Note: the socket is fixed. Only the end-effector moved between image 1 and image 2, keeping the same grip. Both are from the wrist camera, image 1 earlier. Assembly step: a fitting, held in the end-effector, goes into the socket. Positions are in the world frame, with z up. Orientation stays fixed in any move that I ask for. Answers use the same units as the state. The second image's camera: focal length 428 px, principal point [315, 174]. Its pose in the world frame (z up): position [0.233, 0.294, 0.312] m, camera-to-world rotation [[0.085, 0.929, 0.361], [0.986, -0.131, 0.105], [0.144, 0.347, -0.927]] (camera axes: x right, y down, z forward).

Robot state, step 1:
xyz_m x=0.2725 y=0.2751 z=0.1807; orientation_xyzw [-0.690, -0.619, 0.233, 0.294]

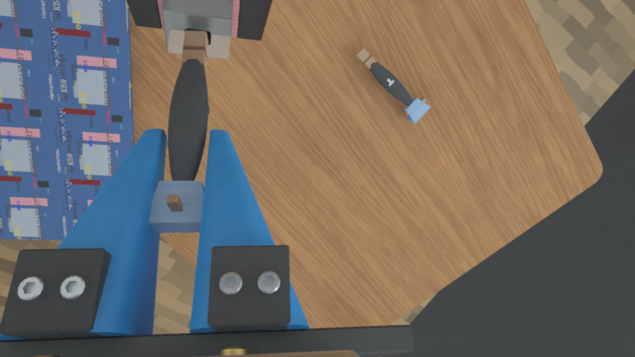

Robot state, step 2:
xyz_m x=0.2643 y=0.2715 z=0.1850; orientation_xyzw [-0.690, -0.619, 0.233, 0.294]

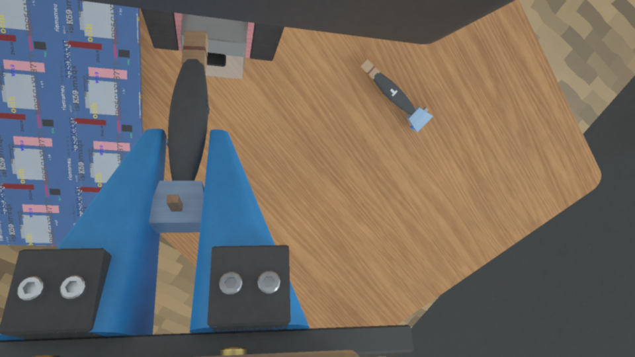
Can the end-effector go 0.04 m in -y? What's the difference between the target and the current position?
x=0.0000 y=-0.0400 z=0.0000
